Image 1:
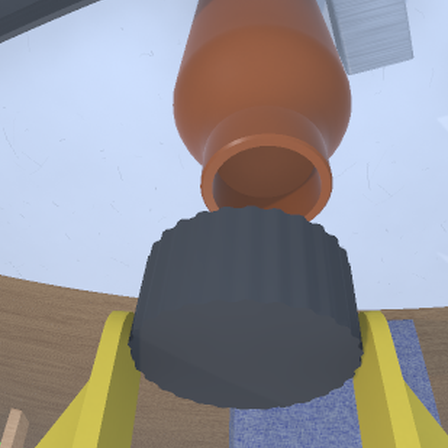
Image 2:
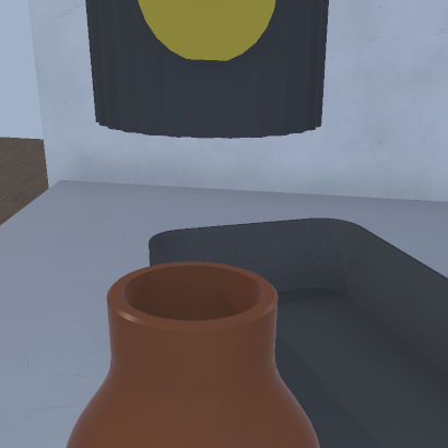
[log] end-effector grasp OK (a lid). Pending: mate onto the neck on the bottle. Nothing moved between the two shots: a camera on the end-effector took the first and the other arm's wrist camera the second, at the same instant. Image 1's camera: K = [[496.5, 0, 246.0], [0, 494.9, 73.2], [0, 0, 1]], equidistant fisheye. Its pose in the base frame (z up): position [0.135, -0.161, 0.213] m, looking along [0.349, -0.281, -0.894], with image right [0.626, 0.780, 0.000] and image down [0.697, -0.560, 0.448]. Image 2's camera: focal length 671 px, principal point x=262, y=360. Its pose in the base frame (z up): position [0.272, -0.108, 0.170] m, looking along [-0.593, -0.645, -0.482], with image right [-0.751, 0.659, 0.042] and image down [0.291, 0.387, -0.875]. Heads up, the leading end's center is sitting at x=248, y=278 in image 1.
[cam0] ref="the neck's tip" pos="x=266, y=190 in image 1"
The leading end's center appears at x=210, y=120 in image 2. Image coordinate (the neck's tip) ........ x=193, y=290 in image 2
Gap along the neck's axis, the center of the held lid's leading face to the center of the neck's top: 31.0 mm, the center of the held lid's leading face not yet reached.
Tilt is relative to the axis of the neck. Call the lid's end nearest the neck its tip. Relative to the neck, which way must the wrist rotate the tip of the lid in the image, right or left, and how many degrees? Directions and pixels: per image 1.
Left, 2 degrees
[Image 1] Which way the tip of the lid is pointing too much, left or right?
It points too much to the right.
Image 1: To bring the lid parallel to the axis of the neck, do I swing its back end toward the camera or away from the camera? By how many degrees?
Toward, 1 degree
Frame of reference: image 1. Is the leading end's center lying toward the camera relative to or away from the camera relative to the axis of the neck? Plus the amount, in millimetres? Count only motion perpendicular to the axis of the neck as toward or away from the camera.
Toward, 3.2 mm
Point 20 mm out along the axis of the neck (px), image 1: x=269, y=248
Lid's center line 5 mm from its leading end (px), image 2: x=209, y=90
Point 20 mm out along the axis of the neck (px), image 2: x=192, y=187
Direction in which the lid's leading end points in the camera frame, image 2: [-0.02, 0.89, 0.46]
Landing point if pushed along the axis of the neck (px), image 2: x=209, y=281
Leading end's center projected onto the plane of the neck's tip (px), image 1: x=248, y=180
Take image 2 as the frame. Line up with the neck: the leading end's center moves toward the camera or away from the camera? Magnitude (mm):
Toward, 4.6 mm
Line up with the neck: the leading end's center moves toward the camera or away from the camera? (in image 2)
Toward
